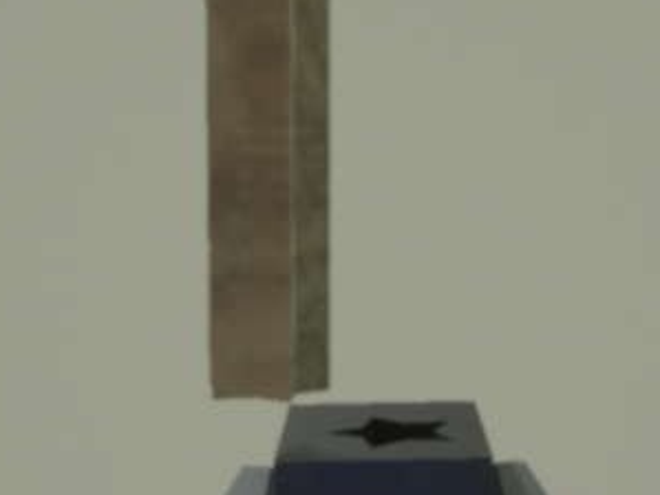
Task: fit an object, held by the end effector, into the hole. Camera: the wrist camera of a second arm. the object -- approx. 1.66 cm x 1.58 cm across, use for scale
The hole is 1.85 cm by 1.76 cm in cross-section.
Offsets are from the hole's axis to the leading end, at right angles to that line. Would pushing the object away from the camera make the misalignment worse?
No
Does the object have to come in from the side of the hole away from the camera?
No
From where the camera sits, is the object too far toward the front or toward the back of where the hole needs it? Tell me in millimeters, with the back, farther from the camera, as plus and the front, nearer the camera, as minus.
-2 mm
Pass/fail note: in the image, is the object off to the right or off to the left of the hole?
Off to the left
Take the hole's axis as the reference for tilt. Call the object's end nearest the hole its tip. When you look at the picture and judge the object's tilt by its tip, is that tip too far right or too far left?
The tip is too far left.
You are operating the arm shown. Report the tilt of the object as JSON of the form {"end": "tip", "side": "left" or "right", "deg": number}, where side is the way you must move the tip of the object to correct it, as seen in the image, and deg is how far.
{"end": "tip", "side": "right", "deg": 1.6}
